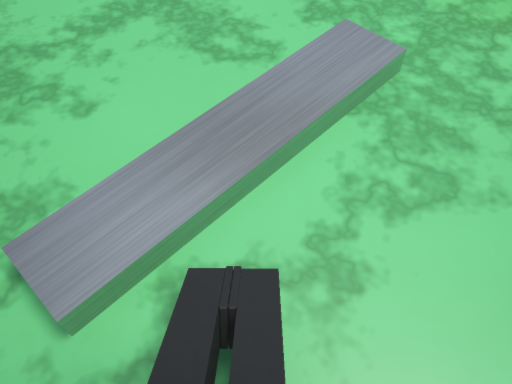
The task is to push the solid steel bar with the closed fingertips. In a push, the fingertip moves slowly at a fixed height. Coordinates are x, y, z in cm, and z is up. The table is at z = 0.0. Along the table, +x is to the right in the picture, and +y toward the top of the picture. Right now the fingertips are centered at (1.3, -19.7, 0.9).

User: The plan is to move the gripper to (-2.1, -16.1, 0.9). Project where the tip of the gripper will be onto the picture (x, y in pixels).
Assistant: (149, 195)

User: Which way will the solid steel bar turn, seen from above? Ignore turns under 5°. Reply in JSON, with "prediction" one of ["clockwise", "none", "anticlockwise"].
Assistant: {"prediction": "clockwise"}

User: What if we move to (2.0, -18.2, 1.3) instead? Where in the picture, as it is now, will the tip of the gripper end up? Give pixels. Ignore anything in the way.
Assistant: (255, 237)

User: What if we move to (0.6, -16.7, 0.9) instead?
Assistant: (217, 209)

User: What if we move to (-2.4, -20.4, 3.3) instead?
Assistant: (97, 268)
